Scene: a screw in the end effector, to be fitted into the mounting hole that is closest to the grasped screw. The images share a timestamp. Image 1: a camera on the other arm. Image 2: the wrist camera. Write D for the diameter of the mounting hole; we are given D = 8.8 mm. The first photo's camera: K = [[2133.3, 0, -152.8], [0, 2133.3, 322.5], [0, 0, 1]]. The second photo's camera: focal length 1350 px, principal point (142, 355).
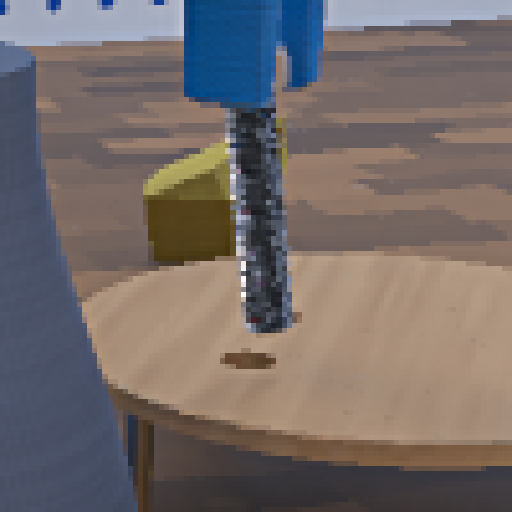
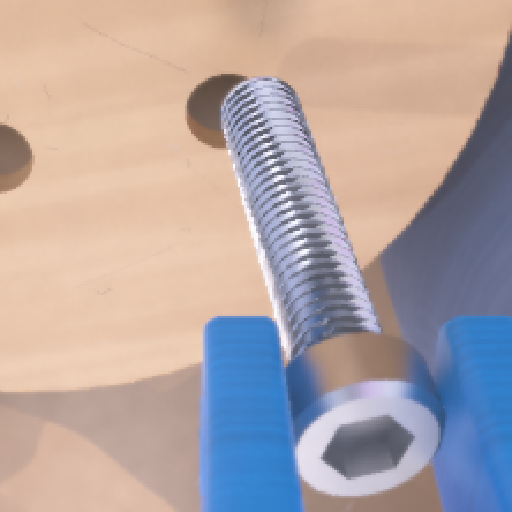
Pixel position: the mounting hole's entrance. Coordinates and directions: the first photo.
(248, 360)
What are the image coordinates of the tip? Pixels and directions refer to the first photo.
(269, 326)
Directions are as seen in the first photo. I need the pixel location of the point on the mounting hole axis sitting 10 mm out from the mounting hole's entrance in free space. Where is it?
(251, 300)
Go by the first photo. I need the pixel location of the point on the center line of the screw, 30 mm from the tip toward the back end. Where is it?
(253, 143)
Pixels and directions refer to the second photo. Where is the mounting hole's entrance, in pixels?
(227, 112)
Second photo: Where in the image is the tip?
(259, 108)
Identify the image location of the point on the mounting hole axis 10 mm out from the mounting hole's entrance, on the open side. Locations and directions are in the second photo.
(232, 161)
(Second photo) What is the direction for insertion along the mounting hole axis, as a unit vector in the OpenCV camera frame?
[0.00, -0.63, 0.78]
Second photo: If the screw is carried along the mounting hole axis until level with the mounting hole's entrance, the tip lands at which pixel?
(254, 75)
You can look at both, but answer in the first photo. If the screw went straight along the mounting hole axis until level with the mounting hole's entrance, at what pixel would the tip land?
(267, 369)
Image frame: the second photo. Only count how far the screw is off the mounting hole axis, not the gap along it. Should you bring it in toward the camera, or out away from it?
Out away from it
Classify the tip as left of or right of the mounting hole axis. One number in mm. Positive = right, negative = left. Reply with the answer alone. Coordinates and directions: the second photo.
+3.2
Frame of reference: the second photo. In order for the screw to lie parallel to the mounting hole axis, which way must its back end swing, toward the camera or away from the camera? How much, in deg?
toward, 6°
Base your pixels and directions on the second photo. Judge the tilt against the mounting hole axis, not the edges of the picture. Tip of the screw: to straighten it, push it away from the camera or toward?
Away
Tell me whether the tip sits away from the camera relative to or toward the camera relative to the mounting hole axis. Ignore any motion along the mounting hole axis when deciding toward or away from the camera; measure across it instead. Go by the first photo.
toward
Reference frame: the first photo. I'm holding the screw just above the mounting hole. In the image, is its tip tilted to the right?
Yes
